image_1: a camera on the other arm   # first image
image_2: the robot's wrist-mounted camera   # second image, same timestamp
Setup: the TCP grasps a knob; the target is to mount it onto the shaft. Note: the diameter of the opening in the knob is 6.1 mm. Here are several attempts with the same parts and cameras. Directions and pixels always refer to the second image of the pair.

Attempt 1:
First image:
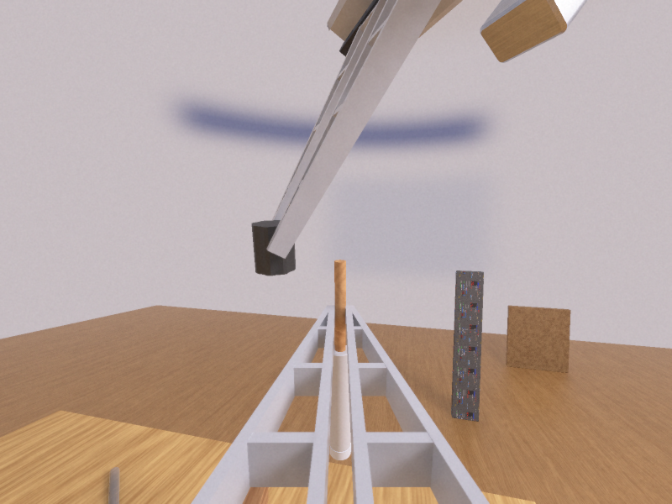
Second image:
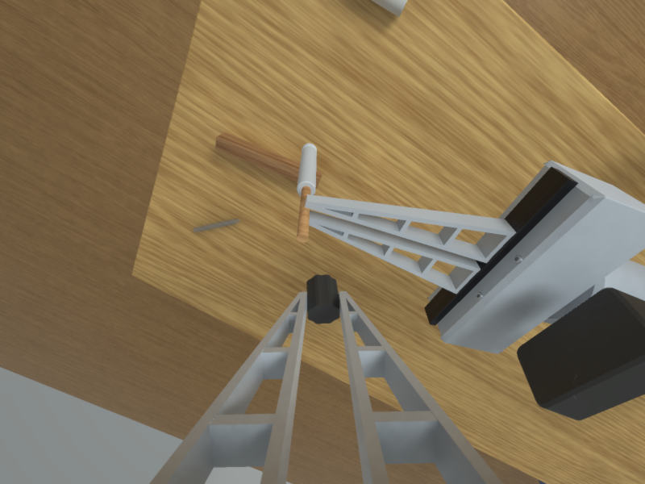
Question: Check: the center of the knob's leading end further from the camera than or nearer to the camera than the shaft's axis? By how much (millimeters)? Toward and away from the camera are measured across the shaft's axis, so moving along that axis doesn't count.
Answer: further, 32.2 mm
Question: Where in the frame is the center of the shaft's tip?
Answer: (302, 238)
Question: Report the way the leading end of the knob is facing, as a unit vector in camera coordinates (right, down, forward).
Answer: [-0.08, -0.65, 0.75]
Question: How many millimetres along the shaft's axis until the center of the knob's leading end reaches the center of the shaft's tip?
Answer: 0.7 mm

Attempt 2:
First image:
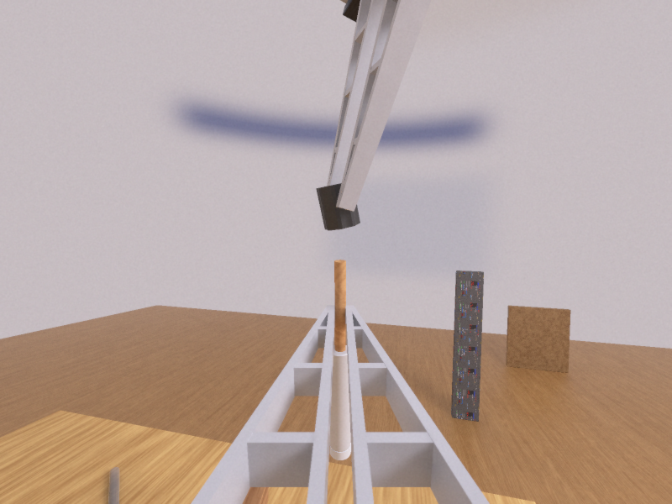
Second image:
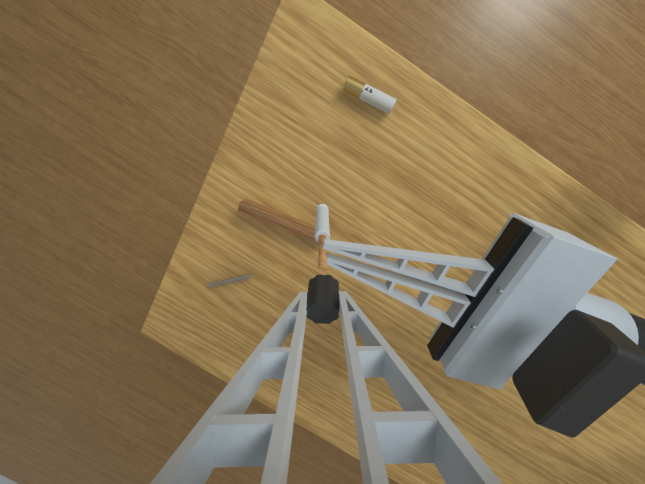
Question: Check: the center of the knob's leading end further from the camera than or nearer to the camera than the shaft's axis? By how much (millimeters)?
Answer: nearer, 1.1 mm
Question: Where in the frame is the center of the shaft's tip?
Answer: (322, 270)
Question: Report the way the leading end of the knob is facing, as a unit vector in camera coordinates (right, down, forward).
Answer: [0.02, -0.61, 0.79]
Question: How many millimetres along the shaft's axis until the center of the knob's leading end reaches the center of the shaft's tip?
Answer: 17.3 mm

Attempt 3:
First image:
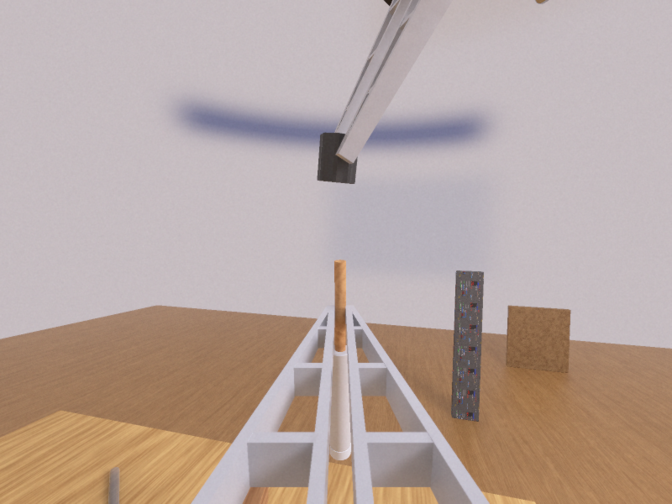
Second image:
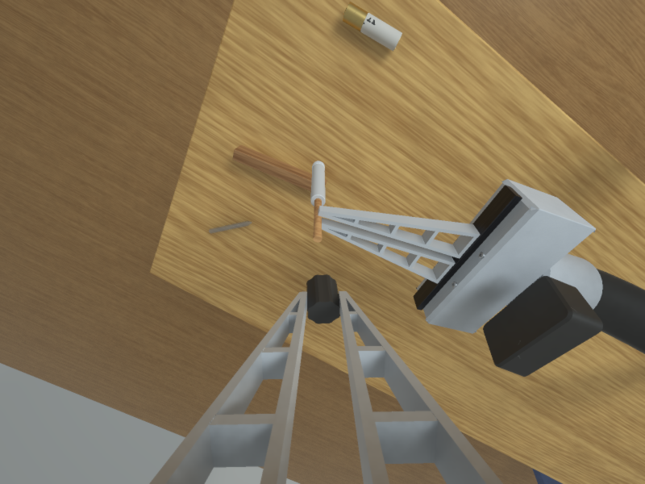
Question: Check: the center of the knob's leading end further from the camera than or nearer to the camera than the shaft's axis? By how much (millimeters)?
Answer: further, 2.9 mm
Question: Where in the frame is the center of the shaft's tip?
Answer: (317, 239)
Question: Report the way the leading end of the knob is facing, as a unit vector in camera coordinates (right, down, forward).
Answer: [-0.08, -0.57, 0.81]
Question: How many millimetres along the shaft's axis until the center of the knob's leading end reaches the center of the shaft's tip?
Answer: 37.9 mm

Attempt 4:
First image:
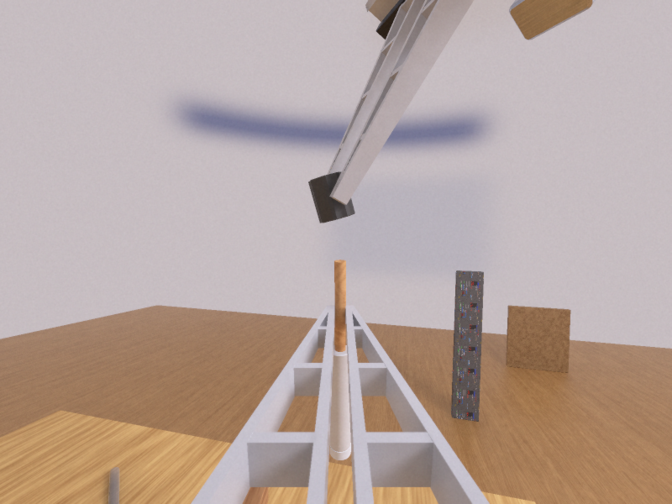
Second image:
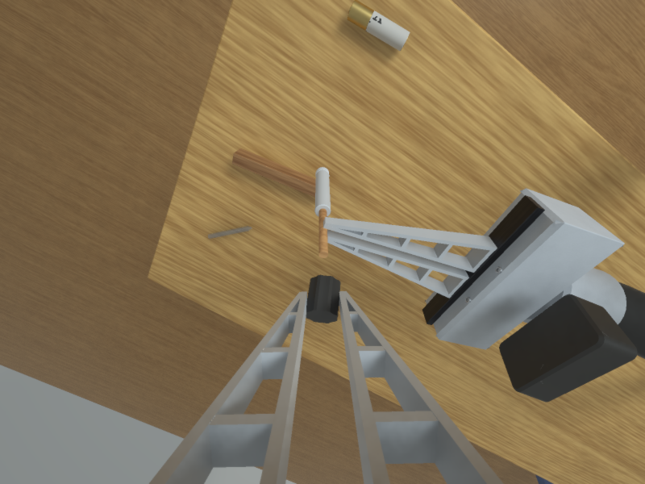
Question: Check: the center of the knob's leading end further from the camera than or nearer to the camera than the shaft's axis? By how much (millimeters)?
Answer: further, 1.7 mm
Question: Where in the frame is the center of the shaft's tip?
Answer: (323, 254)
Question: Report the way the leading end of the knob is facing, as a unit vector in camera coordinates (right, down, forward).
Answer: [0.10, -0.80, 0.59]
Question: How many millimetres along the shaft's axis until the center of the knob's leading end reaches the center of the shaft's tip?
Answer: 21.2 mm

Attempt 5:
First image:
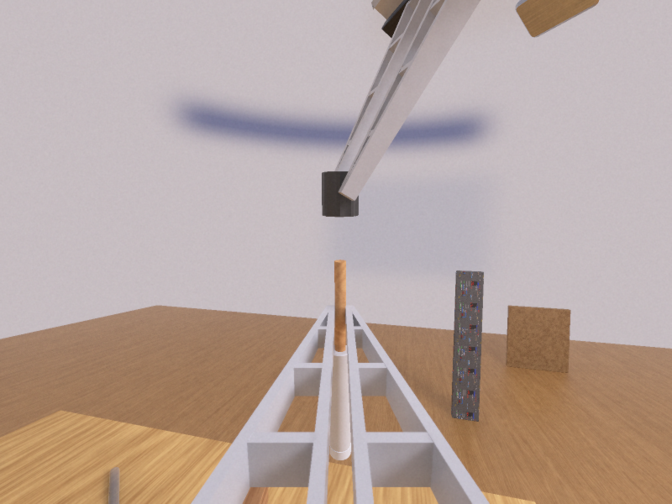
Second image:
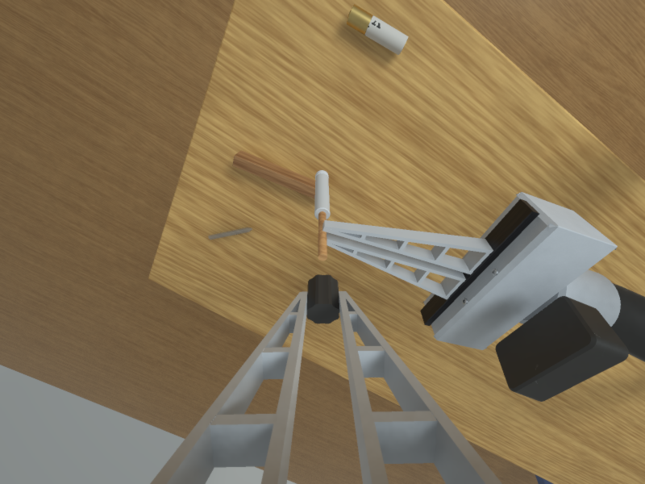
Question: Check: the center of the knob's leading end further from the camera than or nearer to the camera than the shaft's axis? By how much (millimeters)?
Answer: 0.0 mm
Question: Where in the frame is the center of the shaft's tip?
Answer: (322, 257)
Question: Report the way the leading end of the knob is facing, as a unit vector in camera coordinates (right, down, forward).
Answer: [-0.02, -0.64, 0.77]
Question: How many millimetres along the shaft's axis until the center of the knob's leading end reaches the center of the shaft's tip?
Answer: 22.4 mm

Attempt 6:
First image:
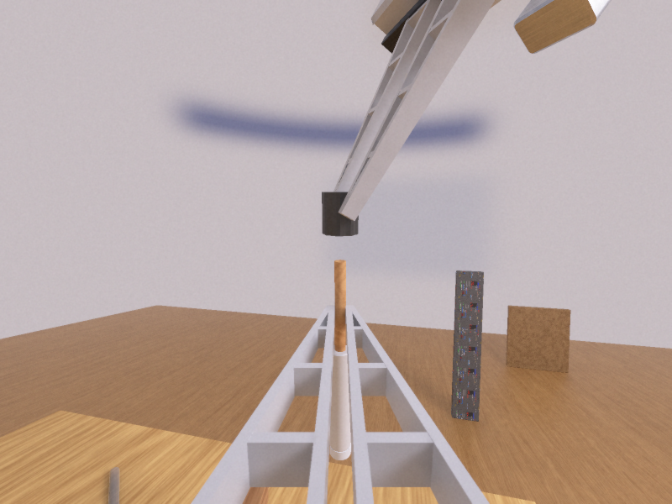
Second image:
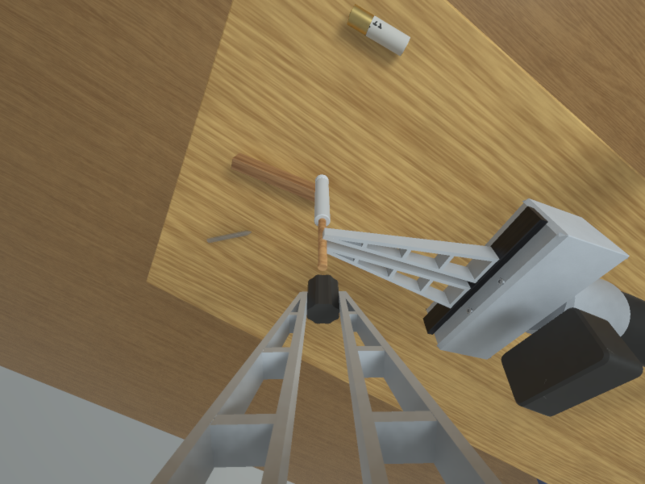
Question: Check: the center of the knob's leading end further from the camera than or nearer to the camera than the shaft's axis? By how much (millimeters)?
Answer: 0.0 mm
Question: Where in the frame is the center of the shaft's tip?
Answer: (322, 267)
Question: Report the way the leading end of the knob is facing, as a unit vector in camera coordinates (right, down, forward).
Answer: [-0.02, -0.64, 0.77]
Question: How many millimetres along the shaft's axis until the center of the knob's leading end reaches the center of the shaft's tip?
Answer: 13.6 mm
